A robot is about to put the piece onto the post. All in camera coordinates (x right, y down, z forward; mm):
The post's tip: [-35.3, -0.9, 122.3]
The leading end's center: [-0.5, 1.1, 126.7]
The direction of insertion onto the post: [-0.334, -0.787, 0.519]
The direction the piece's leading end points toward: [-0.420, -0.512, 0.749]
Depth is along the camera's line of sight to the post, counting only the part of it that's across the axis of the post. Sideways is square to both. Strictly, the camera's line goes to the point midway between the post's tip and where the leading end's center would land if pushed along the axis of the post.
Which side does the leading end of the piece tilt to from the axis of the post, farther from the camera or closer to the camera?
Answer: Farther

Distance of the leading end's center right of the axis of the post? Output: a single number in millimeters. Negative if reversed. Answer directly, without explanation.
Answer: +32.6

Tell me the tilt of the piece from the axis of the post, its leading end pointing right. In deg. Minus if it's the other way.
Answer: -8

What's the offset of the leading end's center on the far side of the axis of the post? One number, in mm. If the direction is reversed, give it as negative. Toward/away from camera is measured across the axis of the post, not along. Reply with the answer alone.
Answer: +6.8
